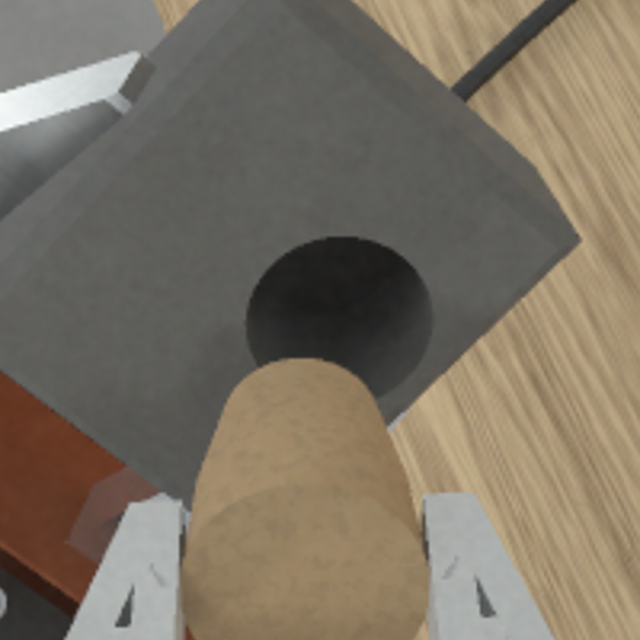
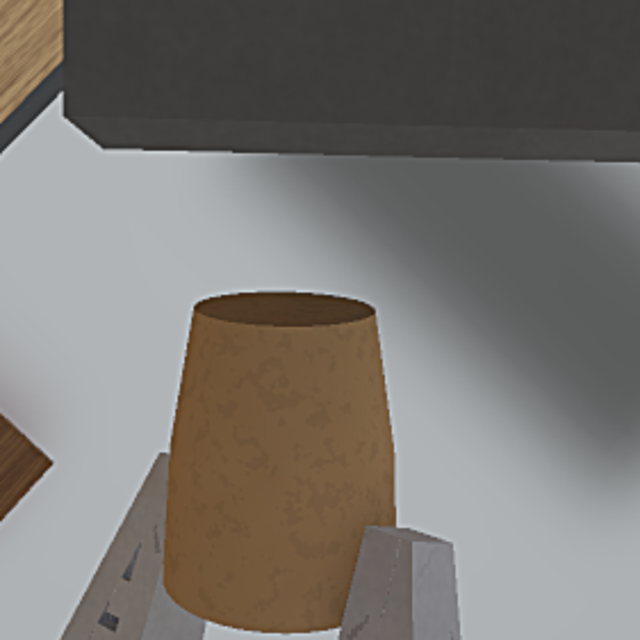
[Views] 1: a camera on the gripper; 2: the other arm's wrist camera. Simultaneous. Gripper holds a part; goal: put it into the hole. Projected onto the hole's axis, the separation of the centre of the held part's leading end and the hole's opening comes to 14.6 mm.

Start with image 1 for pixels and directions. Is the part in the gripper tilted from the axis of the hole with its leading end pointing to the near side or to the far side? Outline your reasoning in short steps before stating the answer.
Leading end at (300, 428)
20 mm back along its center line: (304, 569)
If it were straight, that would be at (316, 561)
The difference has a component of 6.1 px to the far side
At about 10.78 px/mm, that's 6.1 / 10.78 = 0.6 mm
Its back end leans asin(0.6 / 20) = 2° that way, so its leading end points to the near side
Final answer: Near side
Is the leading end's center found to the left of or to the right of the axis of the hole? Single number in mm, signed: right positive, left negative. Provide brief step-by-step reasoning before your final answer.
Leading end at (300, 428), hole at (339, 323)
Gap along the axis ≈ 14.6 mm
Pushed straight in, it lands at (292, 353)
Its miss has a component of 51.4 px left
Scale that way ≈ 9.81 px/mm
Offset = 51.4 / 9.81 = 5.2 mm
Final answer: -5.2
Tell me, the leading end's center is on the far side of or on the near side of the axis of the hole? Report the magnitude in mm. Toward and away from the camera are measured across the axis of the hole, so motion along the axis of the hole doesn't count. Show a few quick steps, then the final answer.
Image 1: leading end at (300, 428), hole at (339, 323)
Image 2: leading end at (284, 307), hole at (270, 121)
Let g be the gap along the axis, d the offset away from image 1's camera, and s the offset to the right in image 1
s ≈ -5.2 mm
In image 1 it looks 8.7 mm out along the axis: 0.46 g + 0.89 d + 0.04 s = 8.7
In image 2 it looks 14.9 mm out along the axis: 1.0 g + 0.05 d - 0.06 s = 14.9
Solving: g = 14.5 mm, d = 2.5 mm
Final answer: 2.5 mm to the far side
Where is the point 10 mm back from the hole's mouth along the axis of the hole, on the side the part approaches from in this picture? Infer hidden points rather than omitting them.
(348, 371)
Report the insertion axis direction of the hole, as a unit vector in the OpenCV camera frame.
[-0.05, -0.30, 0.95]
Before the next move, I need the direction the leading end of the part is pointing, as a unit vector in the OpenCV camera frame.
[0.00, -0.34, 0.94]
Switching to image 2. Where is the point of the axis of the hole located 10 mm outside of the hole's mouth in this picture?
(267, 238)
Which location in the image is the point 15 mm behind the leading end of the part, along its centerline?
(281, 487)
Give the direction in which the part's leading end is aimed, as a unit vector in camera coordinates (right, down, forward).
[0.02, -0.99, -0.10]
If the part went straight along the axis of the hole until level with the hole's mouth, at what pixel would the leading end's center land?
(290, 127)
